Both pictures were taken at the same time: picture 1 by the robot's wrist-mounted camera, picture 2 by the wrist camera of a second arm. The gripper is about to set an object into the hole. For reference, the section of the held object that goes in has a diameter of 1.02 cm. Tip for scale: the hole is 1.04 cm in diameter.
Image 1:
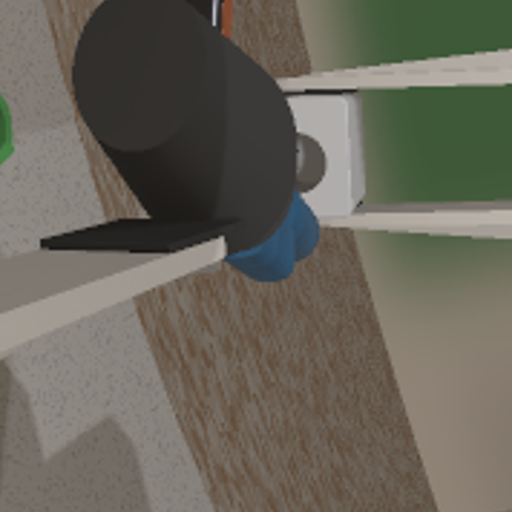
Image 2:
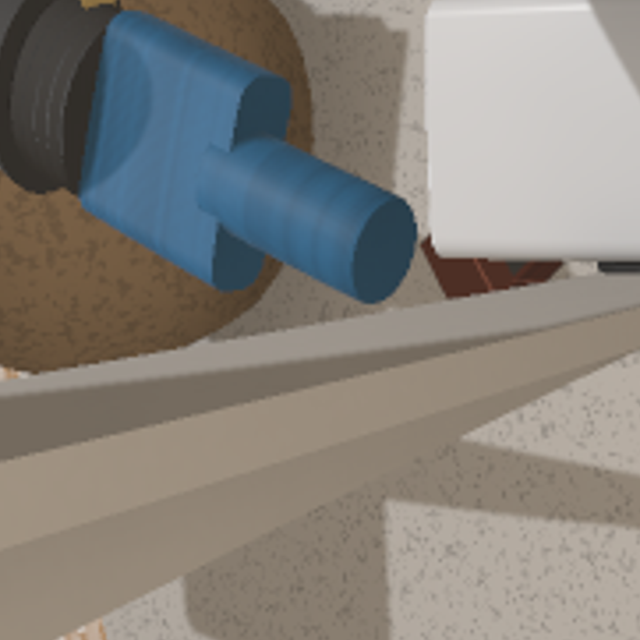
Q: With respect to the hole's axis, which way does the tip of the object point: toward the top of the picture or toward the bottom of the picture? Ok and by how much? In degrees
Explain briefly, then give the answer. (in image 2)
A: Tip at (385, 251)
50 mm back along its center line: (70, 86)
If it were straight, that would be at (57, 237)
The difference has a component of 151.8 px toward the top of the picture
At about 9.74 px/mm, that's 151.8 / 9.74 = 15.6 mm
Its tail end leans asin(15.6 / 50) = 18° that way, so its tip points toward the bottom of the picture
Answer: down, 18°
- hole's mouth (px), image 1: (296, 163)
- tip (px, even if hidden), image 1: (289, 232)
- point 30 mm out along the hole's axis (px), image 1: (268, 179)
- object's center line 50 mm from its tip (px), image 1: (219, 157)
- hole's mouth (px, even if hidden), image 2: (483, 135)
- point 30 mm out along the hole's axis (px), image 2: (244, 138)
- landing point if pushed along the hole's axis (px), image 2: (489, 254)
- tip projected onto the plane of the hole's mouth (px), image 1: (299, 222)

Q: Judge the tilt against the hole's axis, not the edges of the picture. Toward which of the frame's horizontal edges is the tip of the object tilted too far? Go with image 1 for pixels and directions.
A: Toward the bottom edge

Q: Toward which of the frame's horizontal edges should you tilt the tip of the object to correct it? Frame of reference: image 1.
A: Toward the top edge

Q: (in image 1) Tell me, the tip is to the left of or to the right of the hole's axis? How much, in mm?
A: right, 0.2 mm
